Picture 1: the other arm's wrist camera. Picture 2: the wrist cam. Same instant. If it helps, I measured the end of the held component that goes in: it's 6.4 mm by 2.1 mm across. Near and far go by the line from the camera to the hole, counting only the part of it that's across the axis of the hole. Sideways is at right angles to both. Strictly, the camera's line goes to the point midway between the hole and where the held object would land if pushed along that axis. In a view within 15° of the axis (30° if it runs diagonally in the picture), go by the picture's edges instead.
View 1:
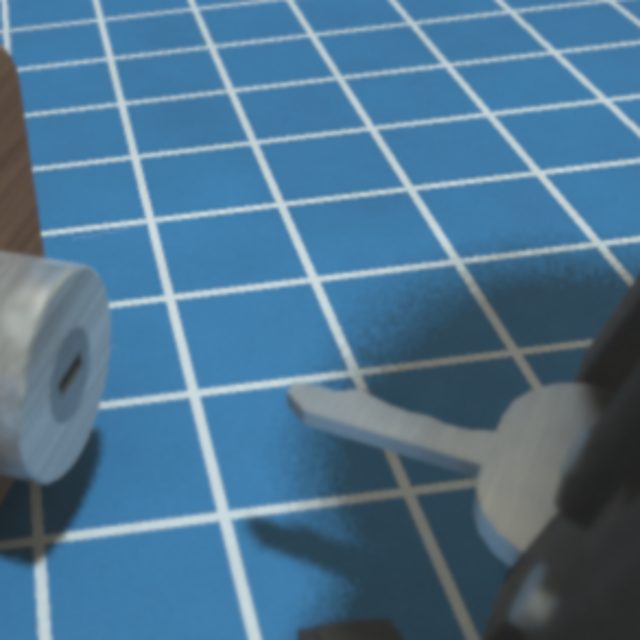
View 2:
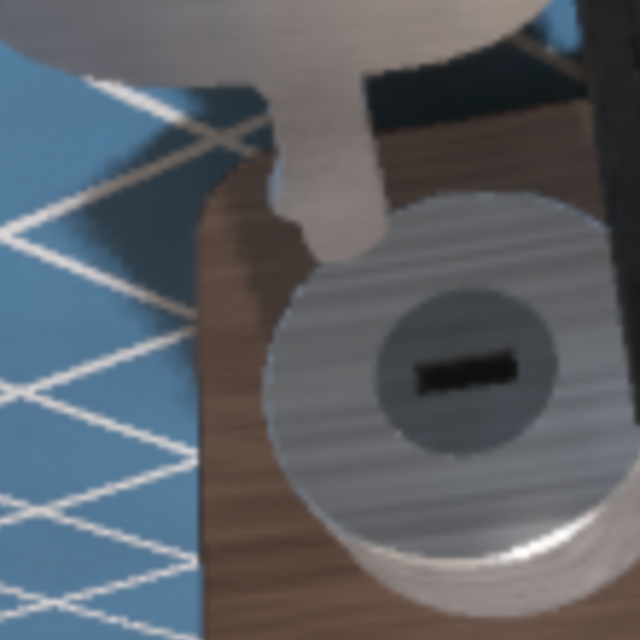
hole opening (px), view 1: (70, 375)
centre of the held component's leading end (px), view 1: (290, 392)
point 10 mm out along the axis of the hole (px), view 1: (145, 390)
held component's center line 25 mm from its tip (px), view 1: (510, 458)
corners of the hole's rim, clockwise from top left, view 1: (80, 350), (82, 366), (60, 400), (58, 384)
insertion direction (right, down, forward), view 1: [-0.93, -0.18, 0.33]
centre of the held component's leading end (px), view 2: (335, 245)
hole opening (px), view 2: (465, 371)
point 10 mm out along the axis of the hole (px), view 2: (433, 316)
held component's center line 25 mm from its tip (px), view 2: (283, 31)
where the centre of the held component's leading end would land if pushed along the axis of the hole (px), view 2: (438, 406)
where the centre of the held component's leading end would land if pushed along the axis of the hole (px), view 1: (74, 351)
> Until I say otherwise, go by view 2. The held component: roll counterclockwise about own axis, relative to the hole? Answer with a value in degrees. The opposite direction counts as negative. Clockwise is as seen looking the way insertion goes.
0
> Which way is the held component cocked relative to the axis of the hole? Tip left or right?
left
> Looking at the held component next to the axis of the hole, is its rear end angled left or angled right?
right
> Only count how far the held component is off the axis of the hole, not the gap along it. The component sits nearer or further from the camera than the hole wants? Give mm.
Nearer, 1 mm.
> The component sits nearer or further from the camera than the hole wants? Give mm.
Nearer, 1 mm.
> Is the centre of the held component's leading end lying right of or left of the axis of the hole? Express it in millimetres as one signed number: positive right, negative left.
-3
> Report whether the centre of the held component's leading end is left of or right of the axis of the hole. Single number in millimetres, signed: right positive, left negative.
-3
